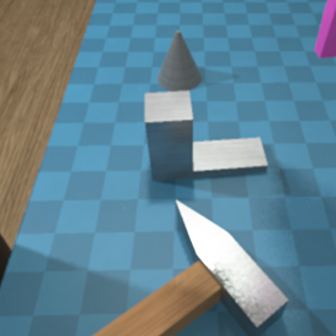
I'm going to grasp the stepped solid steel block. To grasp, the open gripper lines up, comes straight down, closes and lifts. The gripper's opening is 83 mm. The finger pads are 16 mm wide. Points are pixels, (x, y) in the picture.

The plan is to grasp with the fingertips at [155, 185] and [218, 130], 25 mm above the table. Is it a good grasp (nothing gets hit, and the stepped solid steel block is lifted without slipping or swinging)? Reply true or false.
false
